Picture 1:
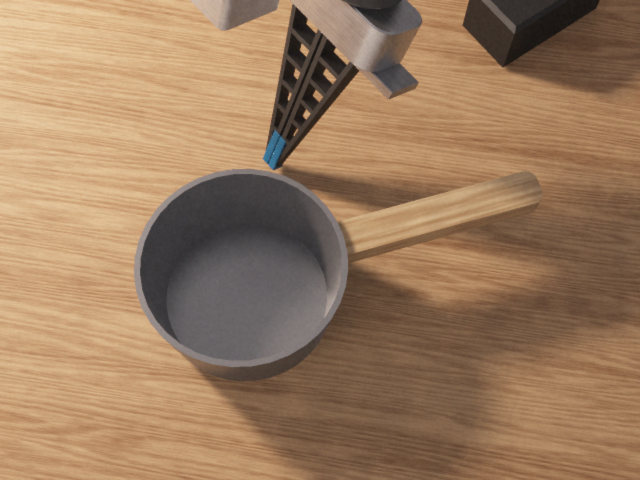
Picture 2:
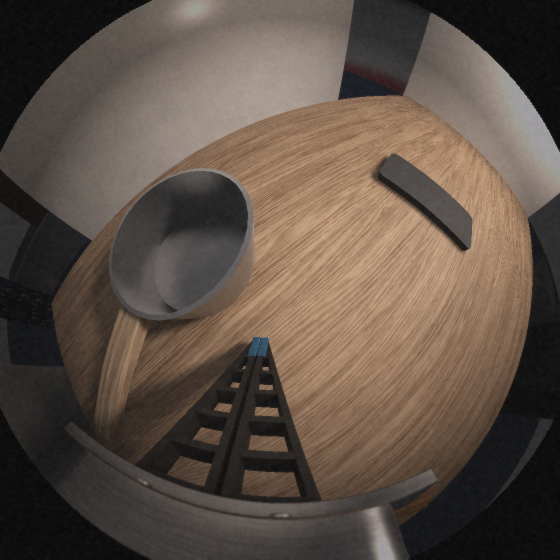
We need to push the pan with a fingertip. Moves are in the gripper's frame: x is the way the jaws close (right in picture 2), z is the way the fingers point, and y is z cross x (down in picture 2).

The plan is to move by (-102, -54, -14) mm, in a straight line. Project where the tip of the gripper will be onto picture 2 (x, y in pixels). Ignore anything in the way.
(134, 274)

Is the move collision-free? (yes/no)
no
